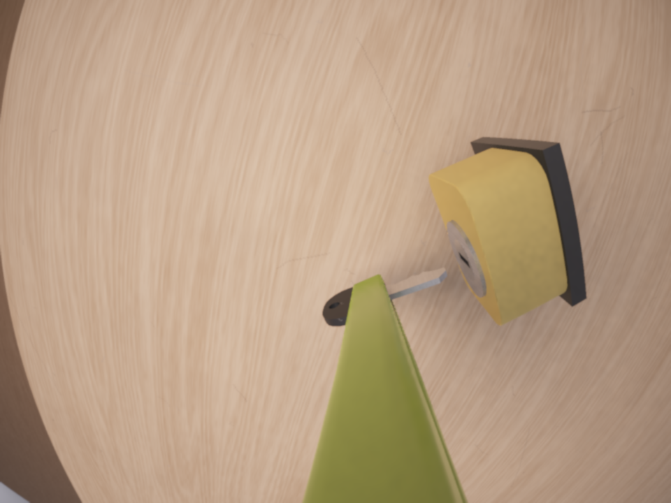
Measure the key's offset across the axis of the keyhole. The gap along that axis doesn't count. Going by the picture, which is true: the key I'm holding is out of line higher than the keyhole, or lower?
lower
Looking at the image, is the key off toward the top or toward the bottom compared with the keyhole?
It's off toward the bottom of the image.
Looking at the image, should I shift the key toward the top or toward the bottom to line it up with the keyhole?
Shift it toward the top of the image.
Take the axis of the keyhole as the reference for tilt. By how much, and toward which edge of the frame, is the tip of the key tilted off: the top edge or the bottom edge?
4.4° toward the bottom edge
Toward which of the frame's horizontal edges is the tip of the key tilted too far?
Toward the bottom edge
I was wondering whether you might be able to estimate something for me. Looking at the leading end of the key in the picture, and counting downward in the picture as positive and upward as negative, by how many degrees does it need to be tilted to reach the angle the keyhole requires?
-4.4°
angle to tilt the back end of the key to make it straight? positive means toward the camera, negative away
+4.3°
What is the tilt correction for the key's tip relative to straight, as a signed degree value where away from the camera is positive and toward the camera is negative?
+4.3°
